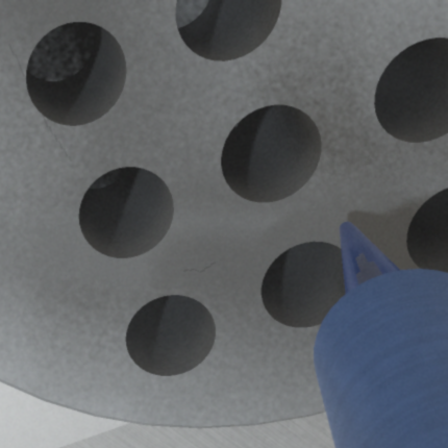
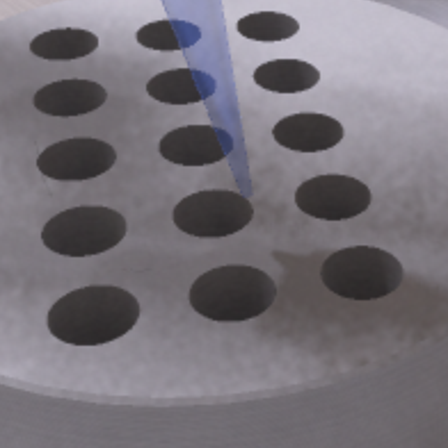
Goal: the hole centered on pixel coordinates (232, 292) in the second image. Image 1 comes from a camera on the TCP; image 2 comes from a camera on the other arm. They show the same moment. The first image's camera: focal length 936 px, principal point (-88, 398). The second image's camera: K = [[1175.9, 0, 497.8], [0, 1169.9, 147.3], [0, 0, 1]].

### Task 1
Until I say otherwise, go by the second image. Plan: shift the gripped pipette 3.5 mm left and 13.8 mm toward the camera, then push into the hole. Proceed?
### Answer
No. Tilt the gripped pipette's tail end 11 degrees right and 4 degrees toward the camera, pivoting on its tip. Then make that move, and slide it straight in.
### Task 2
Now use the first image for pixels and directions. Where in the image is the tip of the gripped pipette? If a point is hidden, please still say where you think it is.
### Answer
(346, 228)
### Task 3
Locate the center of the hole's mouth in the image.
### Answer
(308, 285)
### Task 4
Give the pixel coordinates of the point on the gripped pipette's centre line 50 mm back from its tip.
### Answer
(407, 353)
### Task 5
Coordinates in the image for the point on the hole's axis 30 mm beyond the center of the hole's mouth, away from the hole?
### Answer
(371, 355)
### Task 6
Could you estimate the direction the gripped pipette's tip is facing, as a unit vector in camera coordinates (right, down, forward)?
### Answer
[0.26, -0.44, 0.86]
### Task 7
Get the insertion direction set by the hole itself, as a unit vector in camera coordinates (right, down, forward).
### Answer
[0.06, -0.45, 0.89]
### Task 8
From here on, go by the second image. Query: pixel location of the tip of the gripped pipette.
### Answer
(247, 194)
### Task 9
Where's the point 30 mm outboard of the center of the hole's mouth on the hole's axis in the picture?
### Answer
(226, 164)
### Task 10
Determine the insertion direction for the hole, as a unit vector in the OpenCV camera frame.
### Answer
[-0.09, 0.82, 0.57]
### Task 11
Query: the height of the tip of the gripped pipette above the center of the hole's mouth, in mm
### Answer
12.7 mm
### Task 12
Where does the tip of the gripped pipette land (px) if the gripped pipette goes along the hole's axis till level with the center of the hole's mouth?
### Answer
(249, 245)
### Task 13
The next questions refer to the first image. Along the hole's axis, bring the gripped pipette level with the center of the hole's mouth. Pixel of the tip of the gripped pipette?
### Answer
(320, 206)
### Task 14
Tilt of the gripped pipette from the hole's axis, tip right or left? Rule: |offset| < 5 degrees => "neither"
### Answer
Right
